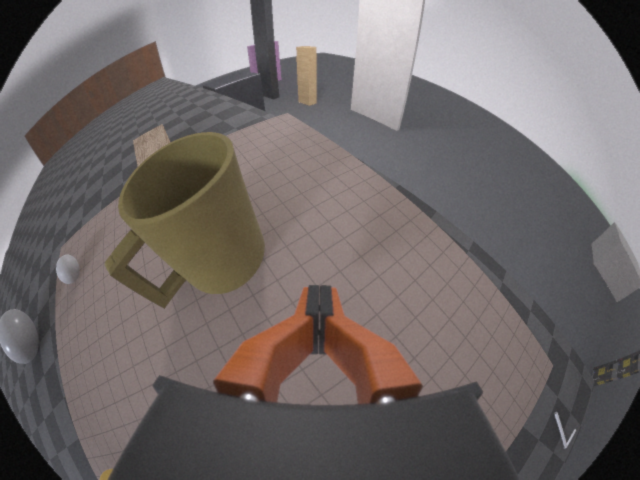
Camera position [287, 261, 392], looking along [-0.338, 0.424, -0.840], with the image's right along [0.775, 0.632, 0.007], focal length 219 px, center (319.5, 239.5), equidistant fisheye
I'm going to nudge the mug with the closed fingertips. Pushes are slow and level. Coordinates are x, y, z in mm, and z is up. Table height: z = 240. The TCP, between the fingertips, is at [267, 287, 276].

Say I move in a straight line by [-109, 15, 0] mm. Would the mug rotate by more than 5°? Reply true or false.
true
